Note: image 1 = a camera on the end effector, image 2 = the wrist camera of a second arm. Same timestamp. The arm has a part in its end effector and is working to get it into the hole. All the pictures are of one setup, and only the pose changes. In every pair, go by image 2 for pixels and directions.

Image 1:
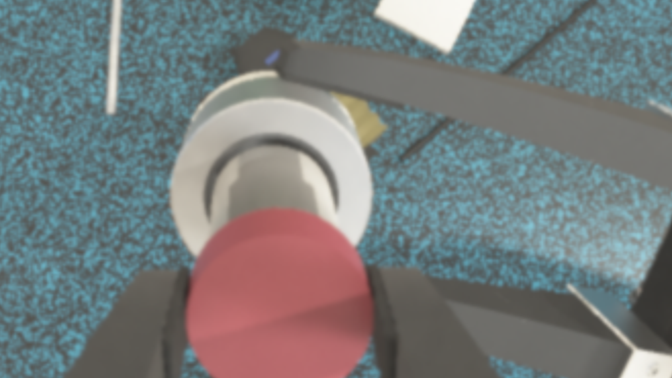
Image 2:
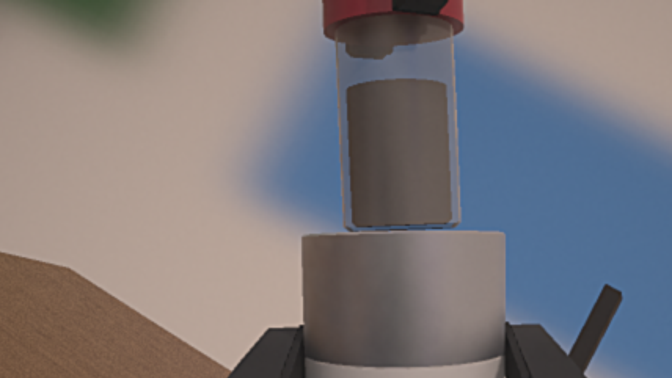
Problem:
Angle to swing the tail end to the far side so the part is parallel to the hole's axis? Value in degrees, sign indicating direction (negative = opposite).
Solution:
2
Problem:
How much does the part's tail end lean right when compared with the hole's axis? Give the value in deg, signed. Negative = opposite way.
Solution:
-2
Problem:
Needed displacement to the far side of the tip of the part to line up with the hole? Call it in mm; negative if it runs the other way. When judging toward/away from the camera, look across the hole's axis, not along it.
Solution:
0.1
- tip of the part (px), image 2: [402, 229]
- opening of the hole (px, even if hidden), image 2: [403, 232]
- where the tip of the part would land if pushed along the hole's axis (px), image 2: [402, 232]

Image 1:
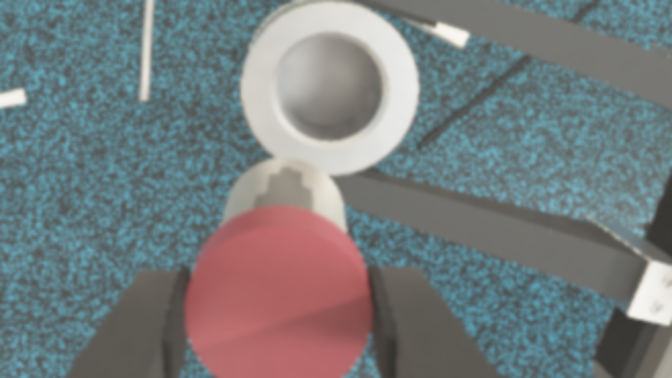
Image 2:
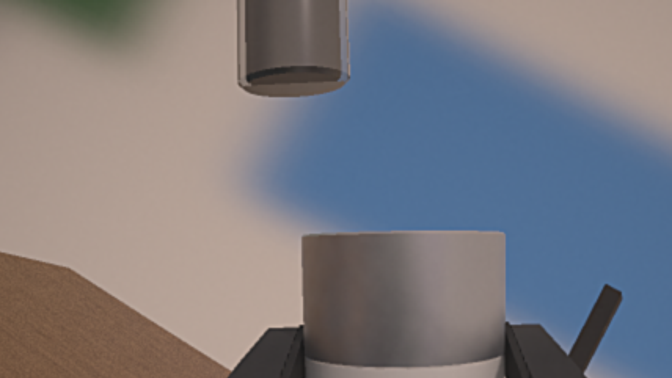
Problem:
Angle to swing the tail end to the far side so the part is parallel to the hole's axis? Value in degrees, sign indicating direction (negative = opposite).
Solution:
-1
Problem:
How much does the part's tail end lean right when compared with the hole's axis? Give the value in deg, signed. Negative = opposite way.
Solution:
-2
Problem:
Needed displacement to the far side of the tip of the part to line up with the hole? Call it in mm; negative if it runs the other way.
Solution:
-5.6
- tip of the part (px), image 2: [294, 85]
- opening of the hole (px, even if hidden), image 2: [403, 232]
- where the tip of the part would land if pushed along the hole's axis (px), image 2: [295, 235]

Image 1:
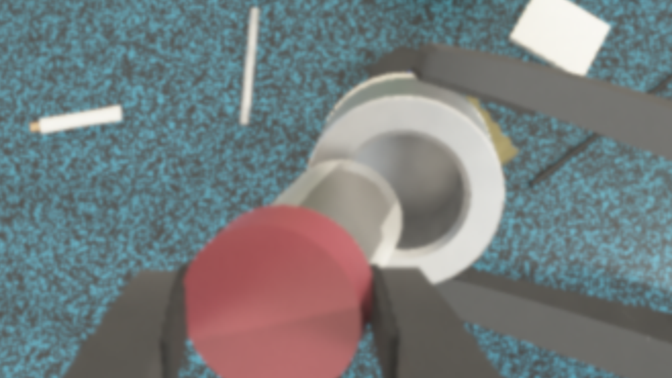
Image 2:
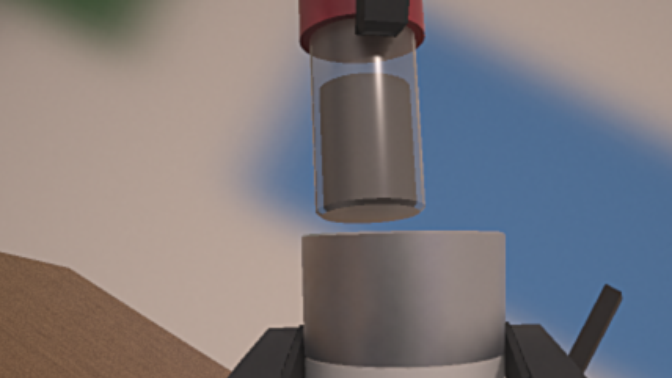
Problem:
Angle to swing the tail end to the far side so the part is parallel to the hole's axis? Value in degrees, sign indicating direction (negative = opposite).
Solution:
-8
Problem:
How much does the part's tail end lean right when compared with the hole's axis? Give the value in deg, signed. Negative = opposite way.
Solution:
-2
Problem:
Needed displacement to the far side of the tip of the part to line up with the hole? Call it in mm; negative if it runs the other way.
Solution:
-9.7
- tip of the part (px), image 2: [370, 214]
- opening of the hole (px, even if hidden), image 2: [403, 232]
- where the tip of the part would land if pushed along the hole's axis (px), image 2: [370, 234]

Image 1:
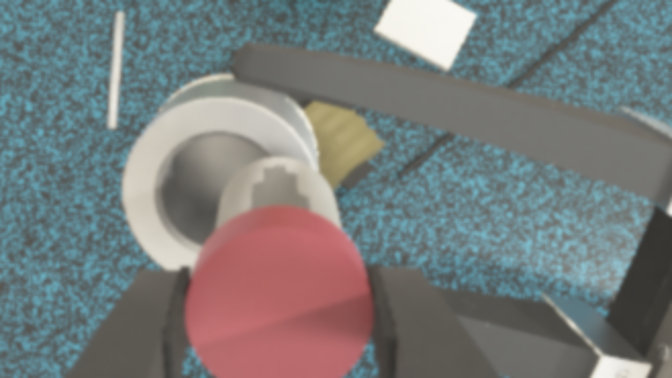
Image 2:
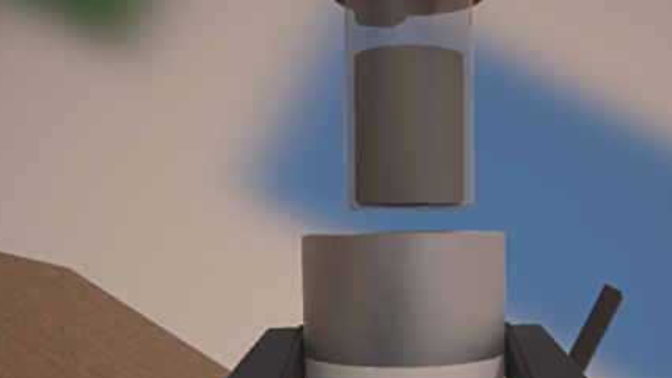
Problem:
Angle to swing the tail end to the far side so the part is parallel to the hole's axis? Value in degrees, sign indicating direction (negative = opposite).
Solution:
2
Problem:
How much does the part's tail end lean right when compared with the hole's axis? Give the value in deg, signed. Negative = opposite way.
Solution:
1
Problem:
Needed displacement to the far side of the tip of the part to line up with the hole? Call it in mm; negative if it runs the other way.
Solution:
11.5
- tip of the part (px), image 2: [409, 210]
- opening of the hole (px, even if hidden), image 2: [403, 232]
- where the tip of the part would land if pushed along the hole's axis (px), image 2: [409, 231]
